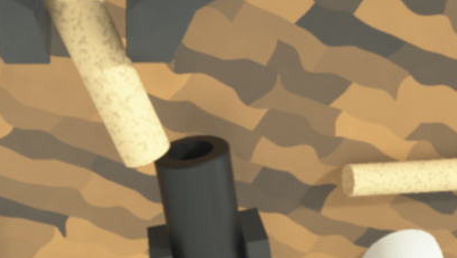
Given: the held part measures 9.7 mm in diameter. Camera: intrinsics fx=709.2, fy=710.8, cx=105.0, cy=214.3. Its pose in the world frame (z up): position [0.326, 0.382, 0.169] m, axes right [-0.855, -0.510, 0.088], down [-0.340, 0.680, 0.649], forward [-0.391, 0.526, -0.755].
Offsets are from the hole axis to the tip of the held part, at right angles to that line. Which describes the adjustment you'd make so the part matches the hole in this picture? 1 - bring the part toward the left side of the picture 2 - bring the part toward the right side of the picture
2
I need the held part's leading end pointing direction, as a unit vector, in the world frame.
[-0.80, 0.55, 0.24]
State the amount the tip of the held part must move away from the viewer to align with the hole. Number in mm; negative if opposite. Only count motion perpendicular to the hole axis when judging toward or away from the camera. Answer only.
14.1
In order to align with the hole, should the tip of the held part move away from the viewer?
yes
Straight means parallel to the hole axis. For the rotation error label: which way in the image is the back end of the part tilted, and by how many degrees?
Left, 13°
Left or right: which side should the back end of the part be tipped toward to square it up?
Right
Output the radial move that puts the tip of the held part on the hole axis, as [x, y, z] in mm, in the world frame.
[-9.4, -4.1, -13.2]
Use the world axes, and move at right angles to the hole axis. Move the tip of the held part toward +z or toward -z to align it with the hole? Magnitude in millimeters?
-z, 13.2 mm
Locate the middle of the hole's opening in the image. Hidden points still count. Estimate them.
(190, 150)
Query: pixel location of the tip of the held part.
(146, 153)
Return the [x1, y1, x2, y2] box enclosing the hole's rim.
[168, 140, 213, 160]
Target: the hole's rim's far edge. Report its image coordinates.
(188, 141)
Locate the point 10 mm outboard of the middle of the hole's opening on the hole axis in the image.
(183, 107)
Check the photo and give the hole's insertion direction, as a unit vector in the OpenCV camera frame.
[0.21, 0.87, 0.45]
